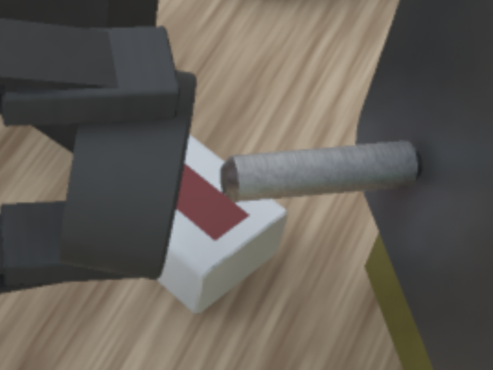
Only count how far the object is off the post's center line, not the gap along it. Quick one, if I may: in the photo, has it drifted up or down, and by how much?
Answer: Up, 1.0 mm

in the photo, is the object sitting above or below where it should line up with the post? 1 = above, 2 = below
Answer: 1

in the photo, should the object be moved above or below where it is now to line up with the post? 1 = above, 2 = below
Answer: 2

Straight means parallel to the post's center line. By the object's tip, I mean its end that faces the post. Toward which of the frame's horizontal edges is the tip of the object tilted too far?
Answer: Toward the bottom edge

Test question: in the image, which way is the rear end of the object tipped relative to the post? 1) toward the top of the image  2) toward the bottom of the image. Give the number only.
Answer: 1

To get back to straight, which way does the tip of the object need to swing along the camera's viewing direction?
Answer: Away from the camera
